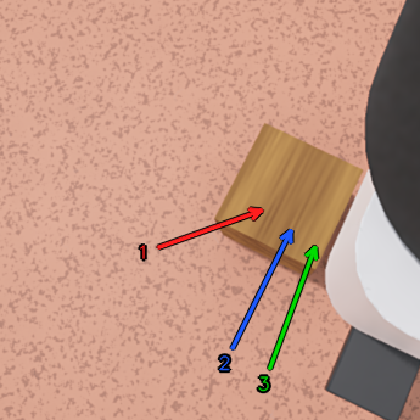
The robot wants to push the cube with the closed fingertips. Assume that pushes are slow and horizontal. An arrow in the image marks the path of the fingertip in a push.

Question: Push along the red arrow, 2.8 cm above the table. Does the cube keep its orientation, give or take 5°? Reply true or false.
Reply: true
